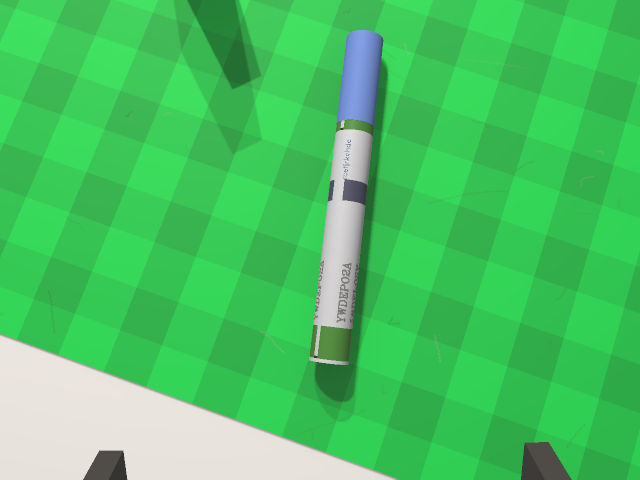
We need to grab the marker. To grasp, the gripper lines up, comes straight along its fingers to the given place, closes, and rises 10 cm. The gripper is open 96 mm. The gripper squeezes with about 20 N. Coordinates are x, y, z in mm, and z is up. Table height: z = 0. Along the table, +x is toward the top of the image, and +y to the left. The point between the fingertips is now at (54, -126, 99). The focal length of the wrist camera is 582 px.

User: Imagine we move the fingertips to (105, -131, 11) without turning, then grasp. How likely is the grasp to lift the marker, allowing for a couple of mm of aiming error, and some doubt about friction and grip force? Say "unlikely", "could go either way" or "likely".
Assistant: could go either way

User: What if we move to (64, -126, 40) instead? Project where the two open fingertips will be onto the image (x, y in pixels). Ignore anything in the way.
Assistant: (185, 401) and (461, 396)

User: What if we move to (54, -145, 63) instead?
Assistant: (229, 444) and (542, 438)
